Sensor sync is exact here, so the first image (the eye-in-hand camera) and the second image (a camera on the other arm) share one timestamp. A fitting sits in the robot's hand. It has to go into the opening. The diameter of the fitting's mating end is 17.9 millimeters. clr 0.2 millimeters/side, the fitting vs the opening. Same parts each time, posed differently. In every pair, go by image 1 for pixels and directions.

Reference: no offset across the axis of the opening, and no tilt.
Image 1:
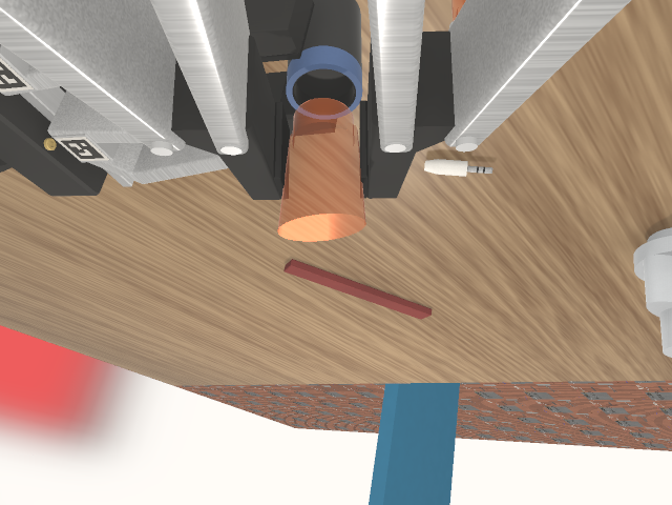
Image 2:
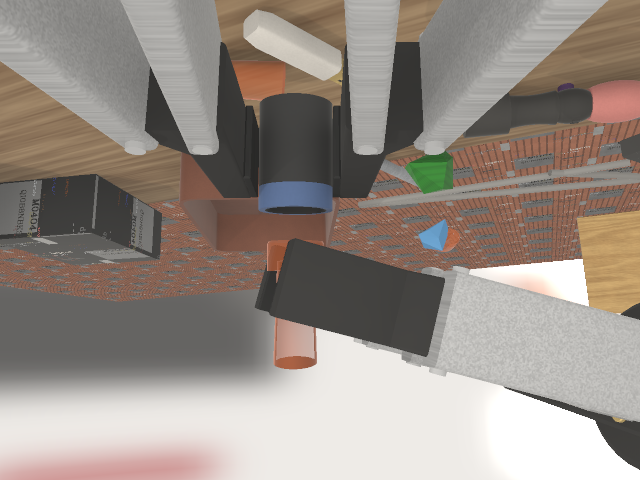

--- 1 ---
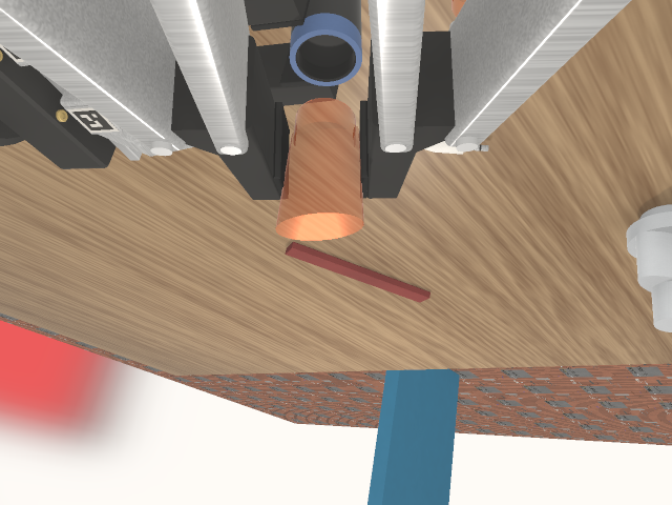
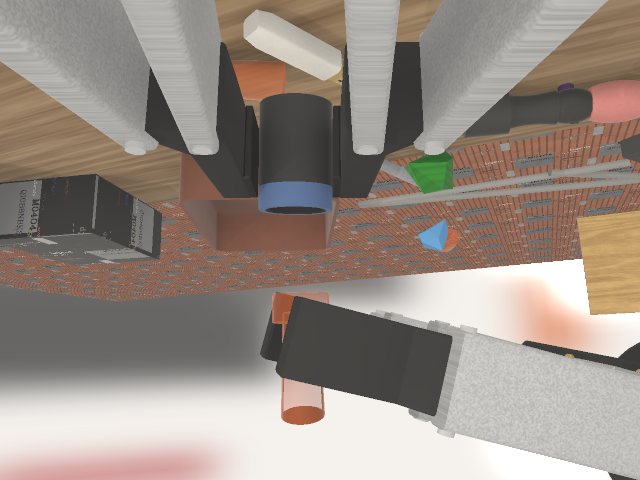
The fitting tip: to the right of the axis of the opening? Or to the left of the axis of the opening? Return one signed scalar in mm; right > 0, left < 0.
+0.4
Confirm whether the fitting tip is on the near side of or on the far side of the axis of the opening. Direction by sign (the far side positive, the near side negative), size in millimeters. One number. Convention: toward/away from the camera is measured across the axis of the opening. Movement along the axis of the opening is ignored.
-1.8
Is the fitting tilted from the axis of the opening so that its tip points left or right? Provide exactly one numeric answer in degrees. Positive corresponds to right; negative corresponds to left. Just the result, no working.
+2
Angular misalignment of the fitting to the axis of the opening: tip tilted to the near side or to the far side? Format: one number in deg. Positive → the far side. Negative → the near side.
+1
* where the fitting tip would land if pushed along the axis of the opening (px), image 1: [327, 55]
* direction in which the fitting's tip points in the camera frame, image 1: [0.04, -0.88, 0.47]

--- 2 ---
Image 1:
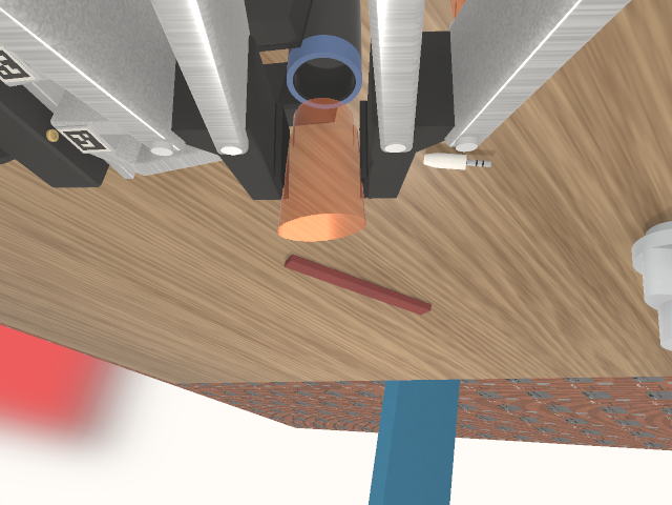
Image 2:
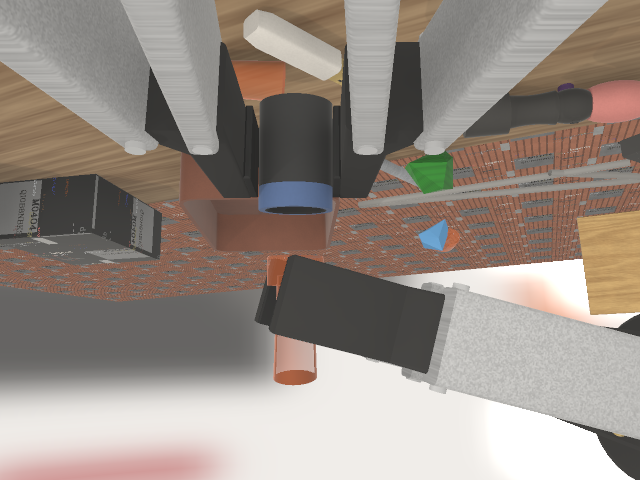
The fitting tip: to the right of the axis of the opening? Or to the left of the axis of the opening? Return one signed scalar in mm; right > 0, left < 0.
+0.1
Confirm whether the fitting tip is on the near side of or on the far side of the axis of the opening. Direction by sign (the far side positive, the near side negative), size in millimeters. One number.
0.0
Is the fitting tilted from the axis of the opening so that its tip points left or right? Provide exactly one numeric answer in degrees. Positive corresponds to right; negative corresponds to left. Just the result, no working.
0
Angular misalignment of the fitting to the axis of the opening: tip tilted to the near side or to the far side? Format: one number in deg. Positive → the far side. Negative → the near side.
0
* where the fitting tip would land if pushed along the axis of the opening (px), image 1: [324, 82]
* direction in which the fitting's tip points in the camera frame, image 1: [0.00, -0.89, 0.46]

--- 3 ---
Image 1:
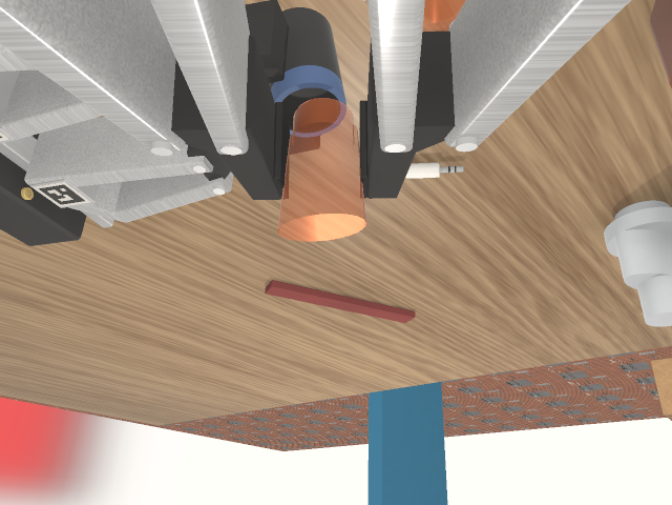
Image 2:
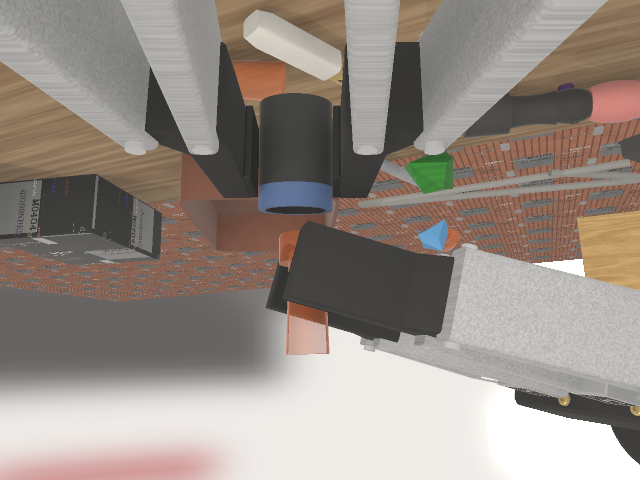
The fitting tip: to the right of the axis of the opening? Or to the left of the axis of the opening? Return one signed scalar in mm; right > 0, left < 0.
+3.9
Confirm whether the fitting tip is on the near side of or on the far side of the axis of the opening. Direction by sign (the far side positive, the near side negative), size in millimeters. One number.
-4.2
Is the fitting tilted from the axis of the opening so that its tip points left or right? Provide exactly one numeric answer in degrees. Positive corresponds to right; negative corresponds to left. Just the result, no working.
+8
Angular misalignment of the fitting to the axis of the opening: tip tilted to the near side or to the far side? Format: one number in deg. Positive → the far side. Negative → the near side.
-1
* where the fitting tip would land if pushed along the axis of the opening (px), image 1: [320, 99]
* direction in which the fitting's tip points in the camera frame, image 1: [0.00, -0.89, 0.46]

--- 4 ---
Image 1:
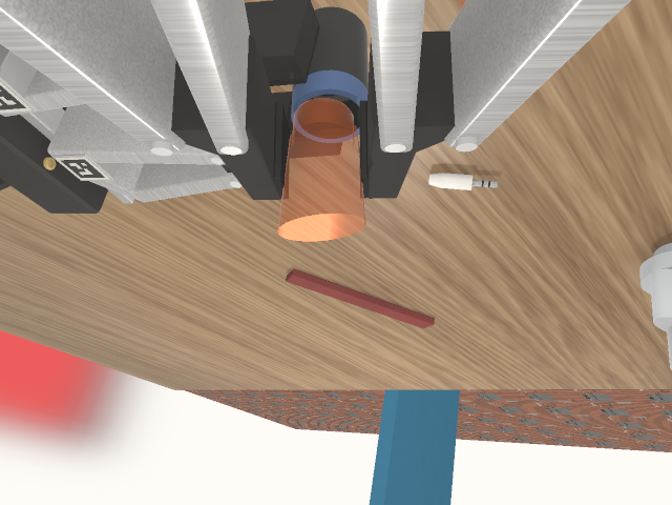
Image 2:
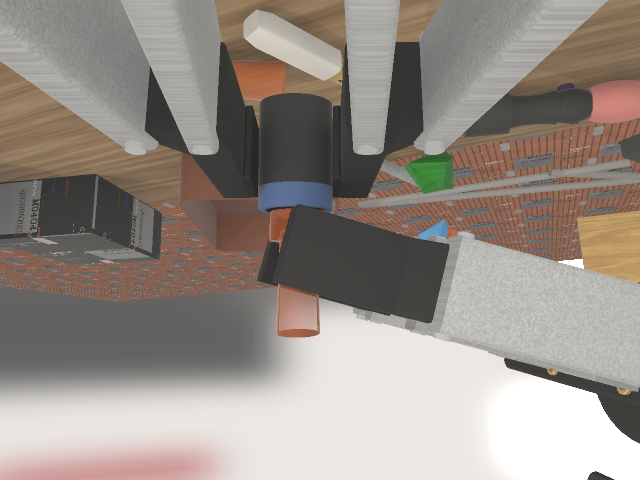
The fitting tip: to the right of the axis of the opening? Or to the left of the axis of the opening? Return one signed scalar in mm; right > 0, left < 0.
-1.9
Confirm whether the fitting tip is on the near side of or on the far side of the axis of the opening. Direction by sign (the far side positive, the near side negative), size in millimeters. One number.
-0.4
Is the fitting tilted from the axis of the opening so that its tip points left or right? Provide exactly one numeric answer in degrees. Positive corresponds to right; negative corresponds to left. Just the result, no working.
0
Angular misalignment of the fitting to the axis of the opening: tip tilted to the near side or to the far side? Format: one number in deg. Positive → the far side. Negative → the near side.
0
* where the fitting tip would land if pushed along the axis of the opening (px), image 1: [323, 116]
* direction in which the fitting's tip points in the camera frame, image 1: [0.00, -0.89, 0.46]
